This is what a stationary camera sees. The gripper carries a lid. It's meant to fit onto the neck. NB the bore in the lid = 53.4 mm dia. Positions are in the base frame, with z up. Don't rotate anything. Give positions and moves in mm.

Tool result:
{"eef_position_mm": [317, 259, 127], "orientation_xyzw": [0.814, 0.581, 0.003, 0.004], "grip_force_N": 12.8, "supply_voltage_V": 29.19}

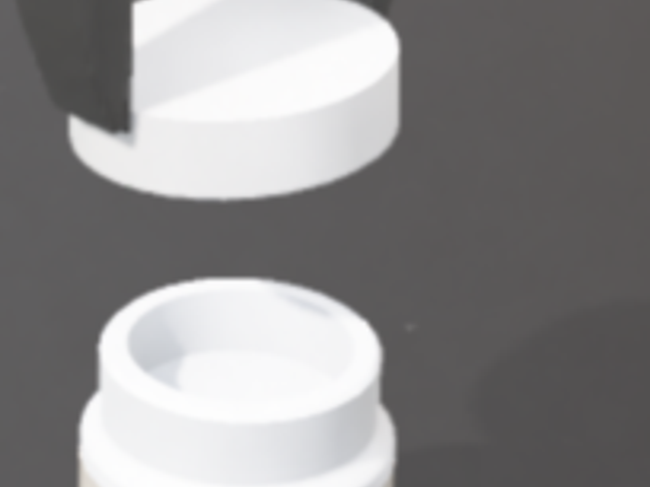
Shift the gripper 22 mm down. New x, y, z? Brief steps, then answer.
Now at [317, 259, 127]
Move by [0, 0, -22]
x: 317 + 0 = 317
y: 259 + 0 = 259
z: 127 - 22 = 105
Final answer: [317, 259, 105]
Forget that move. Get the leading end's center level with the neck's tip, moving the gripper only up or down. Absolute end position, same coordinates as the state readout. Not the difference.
[317, 259, 84]
